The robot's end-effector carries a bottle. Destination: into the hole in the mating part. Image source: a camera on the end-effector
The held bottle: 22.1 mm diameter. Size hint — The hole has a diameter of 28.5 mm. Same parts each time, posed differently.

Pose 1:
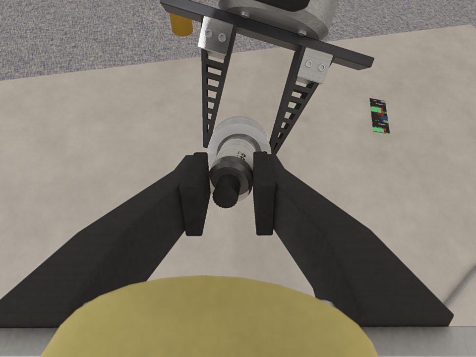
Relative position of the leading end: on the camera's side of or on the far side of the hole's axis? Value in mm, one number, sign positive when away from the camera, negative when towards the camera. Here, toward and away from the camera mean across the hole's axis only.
-2.5
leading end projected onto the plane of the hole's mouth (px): (238, 151)
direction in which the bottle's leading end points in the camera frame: [0.11, -0.43, 0.89]

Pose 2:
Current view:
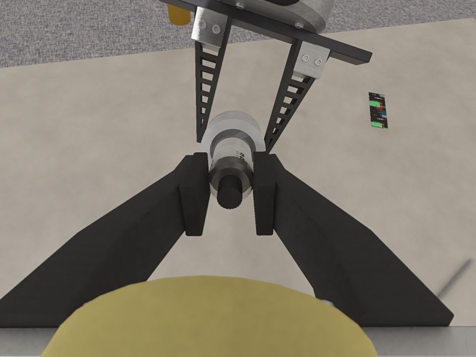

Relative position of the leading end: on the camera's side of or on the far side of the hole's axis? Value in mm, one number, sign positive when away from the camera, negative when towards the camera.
0.0
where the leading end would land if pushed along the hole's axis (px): (232, 151)
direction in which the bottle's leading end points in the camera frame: [0.01, -0.46, 0.89]

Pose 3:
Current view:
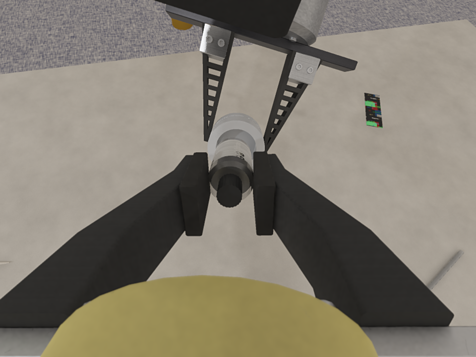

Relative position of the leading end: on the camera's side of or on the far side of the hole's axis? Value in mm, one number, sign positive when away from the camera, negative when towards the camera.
-4.8
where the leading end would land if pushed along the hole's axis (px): (233, 142)
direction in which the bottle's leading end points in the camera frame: [0.01, -0.42, 0.91]

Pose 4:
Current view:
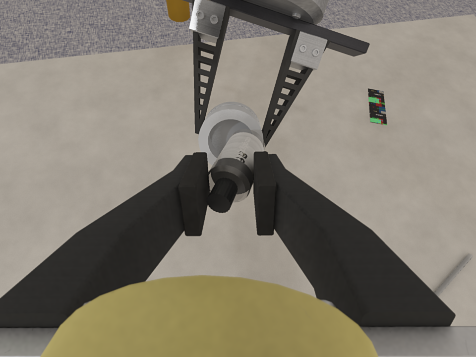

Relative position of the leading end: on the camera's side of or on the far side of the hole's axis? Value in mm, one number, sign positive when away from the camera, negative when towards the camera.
-0.3
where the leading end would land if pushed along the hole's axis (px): (247, 141)
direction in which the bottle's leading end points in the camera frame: [0.26, -0.57, 0.78]
